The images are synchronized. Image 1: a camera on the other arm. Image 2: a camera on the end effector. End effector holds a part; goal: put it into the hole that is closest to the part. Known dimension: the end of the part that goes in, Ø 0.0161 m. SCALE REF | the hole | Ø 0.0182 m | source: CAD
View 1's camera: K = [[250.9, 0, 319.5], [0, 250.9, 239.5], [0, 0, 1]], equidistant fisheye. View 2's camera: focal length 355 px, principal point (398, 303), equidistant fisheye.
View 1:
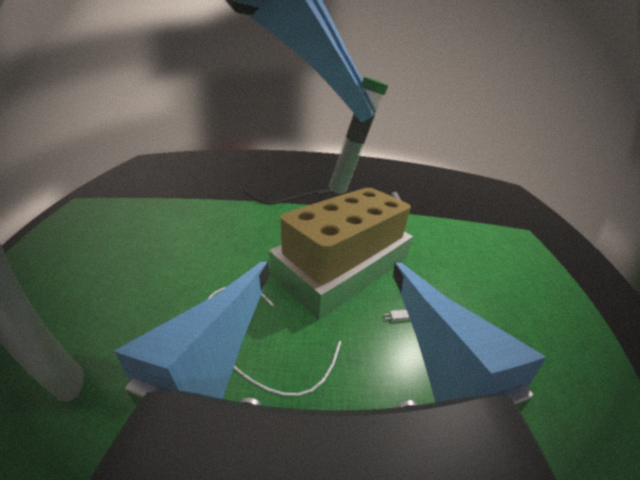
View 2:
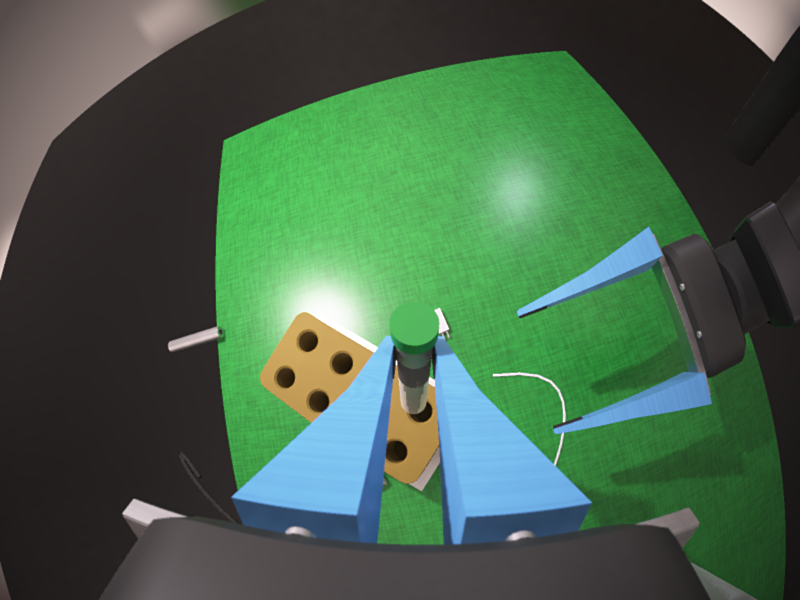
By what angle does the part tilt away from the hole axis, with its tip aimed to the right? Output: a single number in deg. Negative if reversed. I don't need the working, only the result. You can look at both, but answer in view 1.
-12.1
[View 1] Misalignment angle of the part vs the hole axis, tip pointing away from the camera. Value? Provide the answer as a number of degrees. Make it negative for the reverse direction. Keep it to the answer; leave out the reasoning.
9.9
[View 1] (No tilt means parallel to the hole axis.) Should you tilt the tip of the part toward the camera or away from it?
toward
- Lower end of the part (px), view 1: (337, 188)
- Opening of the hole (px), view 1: (329, 229)
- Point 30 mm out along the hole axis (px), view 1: (331, 202)
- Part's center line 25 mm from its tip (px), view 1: (345, 165)
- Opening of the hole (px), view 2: (420, 410)
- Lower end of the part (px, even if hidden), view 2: (413, 402)
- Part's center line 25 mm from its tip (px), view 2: (413, 389)
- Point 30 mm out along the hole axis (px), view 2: (416, 409)
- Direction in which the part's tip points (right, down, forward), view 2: [0.04, 0.55, 0.84]
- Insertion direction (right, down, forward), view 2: [0.16, 0.33, 0.93]
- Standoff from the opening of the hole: 44.1 mm
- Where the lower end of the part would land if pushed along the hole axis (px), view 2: (420, 405)
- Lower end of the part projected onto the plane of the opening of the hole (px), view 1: (333, 230)
